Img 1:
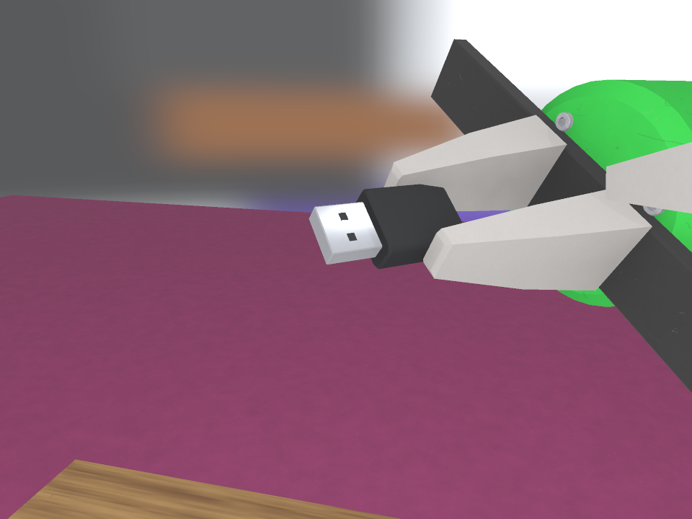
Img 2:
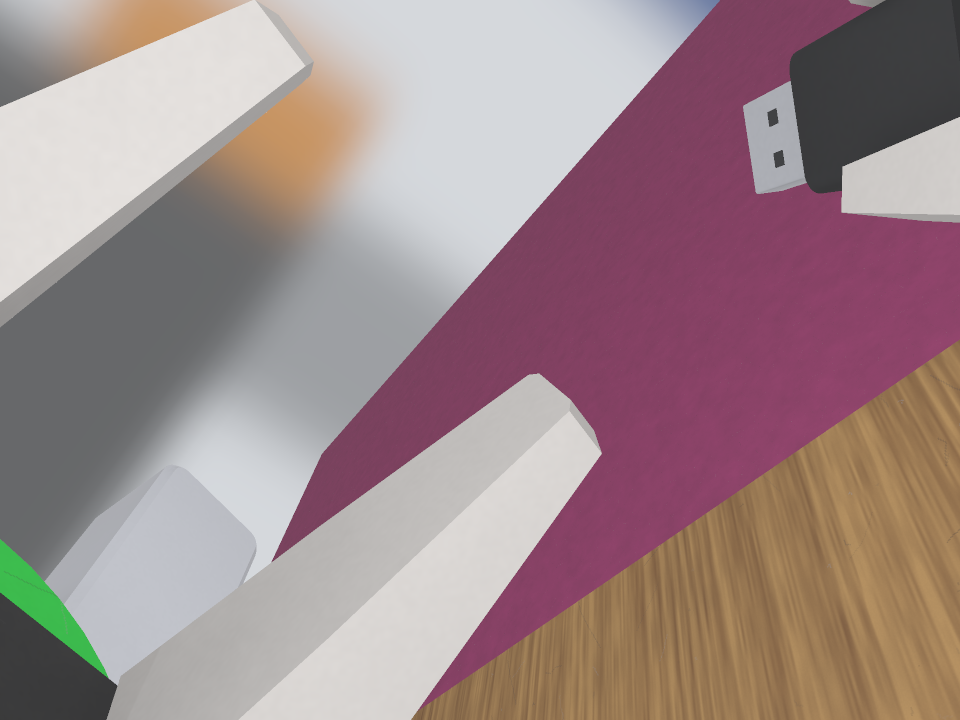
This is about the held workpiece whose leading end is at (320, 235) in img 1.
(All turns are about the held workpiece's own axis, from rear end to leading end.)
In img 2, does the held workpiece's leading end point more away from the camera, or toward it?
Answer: away
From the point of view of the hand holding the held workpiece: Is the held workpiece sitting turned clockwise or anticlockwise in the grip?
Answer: anticlockwise
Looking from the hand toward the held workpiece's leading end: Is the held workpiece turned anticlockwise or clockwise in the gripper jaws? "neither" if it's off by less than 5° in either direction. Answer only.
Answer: anticlockwise
